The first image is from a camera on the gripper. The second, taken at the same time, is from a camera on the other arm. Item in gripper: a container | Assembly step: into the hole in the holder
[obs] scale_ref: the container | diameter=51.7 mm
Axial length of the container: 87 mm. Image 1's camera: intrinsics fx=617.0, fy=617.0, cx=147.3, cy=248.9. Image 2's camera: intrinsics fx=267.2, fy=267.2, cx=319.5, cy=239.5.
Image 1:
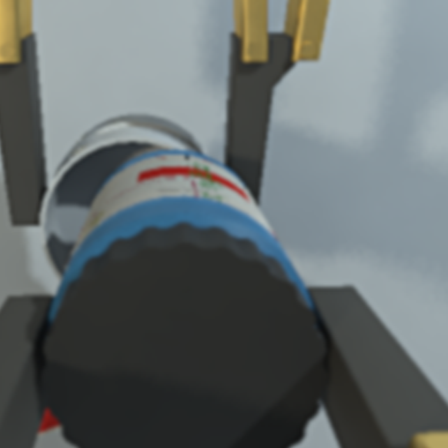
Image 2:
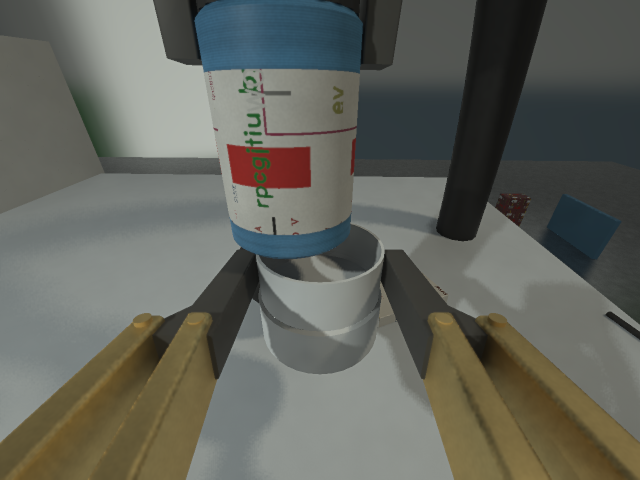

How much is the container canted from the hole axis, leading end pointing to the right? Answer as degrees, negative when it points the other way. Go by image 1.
0.0
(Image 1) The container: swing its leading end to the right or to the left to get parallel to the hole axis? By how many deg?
0.0°
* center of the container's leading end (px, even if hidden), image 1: (172, 232)
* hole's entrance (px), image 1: (133, 230)
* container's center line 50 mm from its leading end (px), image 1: (177, 295)
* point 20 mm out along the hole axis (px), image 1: (130, 250)
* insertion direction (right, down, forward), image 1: [0.02, -0.31, 0.95]
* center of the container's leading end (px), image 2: (292, 230)
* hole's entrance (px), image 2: (319, 244)
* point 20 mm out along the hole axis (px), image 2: (319, 205)
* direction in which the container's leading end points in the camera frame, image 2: [0.00, 0.88, 0.48]
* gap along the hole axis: 0.9 cm
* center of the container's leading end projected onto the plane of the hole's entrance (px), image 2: (293, 246)
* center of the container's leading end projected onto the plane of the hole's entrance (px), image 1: (171, 224)
